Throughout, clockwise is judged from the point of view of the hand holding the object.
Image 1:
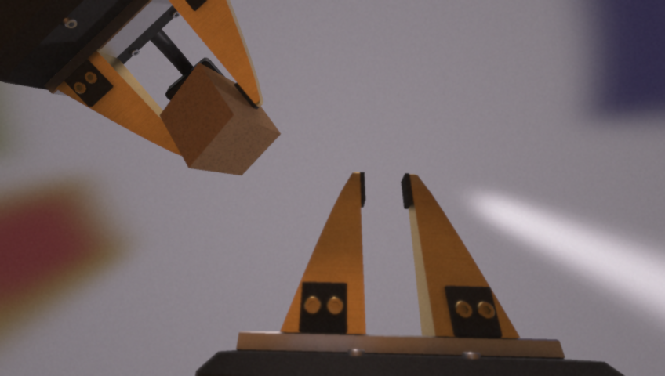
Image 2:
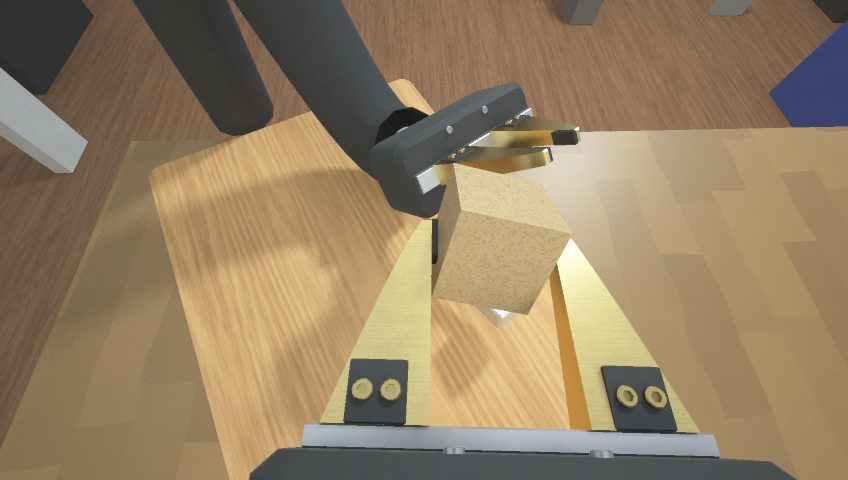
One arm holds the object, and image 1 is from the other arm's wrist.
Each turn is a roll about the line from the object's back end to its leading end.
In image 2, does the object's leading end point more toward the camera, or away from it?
away
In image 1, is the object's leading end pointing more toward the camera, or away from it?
toward
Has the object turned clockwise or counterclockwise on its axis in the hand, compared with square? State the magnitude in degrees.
clockwise, 11.6°
